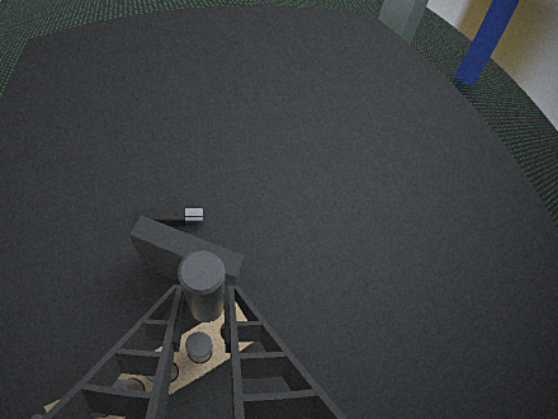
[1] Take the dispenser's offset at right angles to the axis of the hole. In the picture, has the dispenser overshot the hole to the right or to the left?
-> It has overshot to the left.
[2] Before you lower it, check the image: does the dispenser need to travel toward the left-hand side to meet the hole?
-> No
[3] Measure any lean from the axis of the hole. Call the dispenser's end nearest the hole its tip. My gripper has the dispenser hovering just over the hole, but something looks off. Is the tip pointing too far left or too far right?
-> Too far right.
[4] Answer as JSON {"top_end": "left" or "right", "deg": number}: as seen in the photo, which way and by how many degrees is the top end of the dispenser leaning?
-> {"top_end": "left", "deg": 3}
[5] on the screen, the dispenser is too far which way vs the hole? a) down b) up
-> a
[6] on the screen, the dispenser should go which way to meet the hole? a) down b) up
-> b
